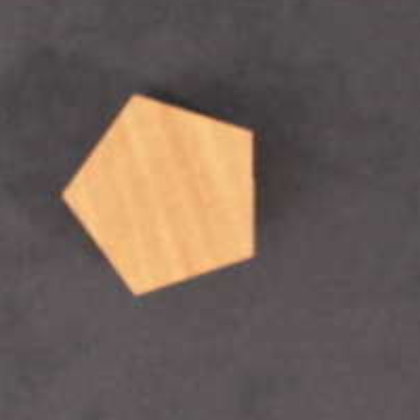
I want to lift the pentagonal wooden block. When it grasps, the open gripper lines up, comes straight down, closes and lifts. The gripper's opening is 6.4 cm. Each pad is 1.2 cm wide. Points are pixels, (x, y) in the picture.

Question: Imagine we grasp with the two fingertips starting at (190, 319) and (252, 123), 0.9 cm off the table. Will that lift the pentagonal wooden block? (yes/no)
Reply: yes
